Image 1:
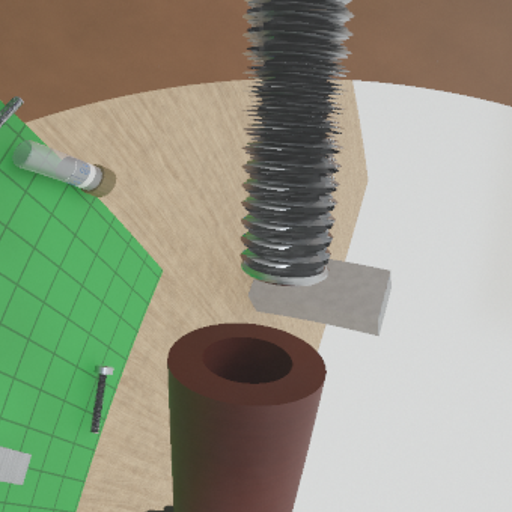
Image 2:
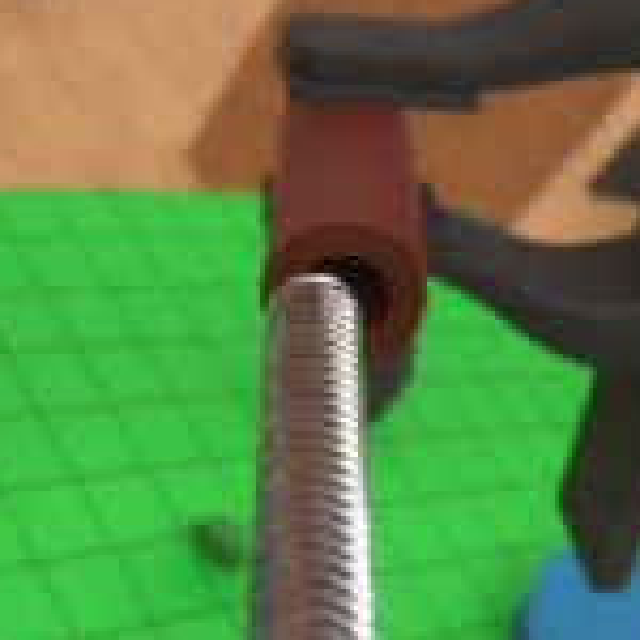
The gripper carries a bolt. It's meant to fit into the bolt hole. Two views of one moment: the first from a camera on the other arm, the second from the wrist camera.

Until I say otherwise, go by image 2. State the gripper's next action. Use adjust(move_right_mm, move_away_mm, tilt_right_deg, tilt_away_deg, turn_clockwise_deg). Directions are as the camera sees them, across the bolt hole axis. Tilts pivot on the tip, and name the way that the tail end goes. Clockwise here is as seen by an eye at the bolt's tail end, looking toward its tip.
adjust(2.6, 2.9, -1, -3, 0)
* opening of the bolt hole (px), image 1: (247, 358)
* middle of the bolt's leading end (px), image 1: (284, 271)
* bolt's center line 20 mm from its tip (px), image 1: (297, 51)
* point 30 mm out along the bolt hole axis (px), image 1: (275, 23)
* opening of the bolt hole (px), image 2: (343, 296)
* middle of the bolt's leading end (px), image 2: (313, 311)
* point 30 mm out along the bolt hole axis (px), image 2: (340, 496)
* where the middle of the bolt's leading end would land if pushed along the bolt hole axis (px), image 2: (315, 267)
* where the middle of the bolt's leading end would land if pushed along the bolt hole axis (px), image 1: (274, 346)
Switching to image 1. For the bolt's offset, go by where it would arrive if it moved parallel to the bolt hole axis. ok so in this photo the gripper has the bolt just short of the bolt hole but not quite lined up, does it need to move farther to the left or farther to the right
farther to the left
